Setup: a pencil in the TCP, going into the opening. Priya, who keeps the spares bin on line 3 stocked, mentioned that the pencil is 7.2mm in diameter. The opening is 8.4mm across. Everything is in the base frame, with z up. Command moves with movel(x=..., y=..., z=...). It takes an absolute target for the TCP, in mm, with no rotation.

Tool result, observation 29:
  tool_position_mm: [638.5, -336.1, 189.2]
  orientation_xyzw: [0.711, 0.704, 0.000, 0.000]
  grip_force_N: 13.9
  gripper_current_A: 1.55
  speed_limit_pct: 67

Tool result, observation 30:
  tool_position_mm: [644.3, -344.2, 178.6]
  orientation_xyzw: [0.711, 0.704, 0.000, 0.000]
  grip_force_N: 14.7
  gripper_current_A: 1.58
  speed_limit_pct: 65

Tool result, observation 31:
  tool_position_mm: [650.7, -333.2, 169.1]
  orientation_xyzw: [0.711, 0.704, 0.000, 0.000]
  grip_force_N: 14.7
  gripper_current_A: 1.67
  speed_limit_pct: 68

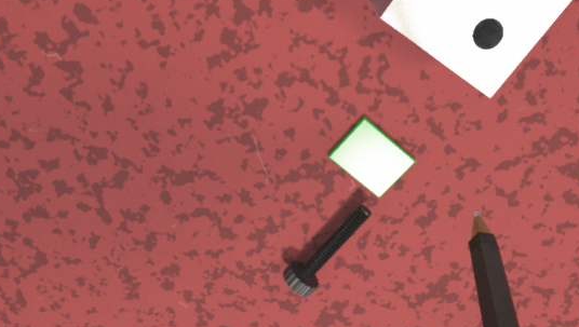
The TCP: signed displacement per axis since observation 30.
[6.4, 11.0, -9.5]

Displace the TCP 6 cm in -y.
movel(x=650.7, y=-393.2, z=169.1)
